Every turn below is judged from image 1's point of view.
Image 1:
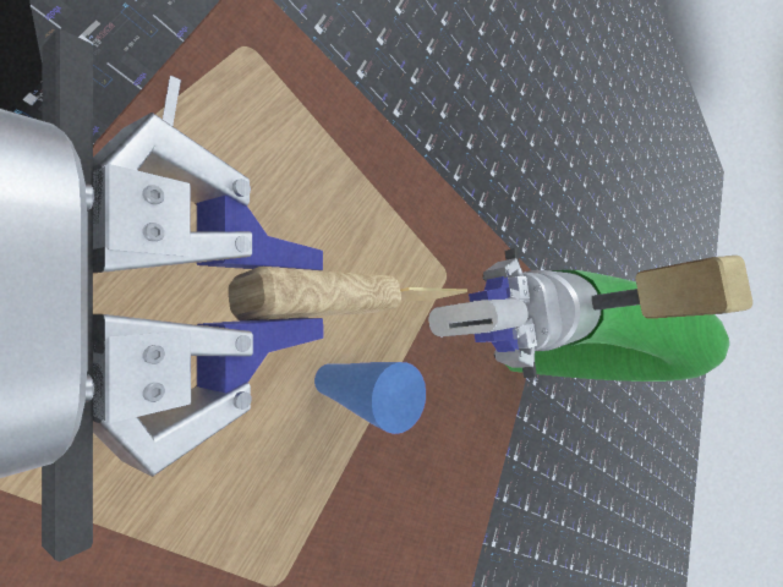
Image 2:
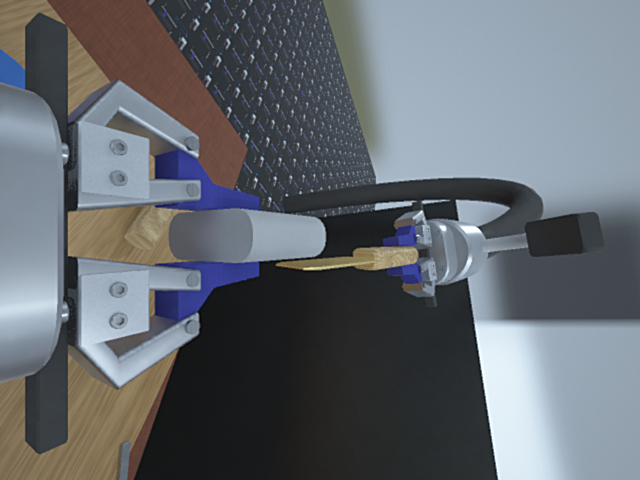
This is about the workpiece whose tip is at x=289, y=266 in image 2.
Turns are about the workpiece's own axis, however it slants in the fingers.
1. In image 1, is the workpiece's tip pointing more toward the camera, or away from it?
away

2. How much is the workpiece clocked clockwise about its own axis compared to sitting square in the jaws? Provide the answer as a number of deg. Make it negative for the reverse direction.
-11

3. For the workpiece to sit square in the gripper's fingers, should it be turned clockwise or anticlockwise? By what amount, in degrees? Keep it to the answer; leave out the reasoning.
clockwise, 11°
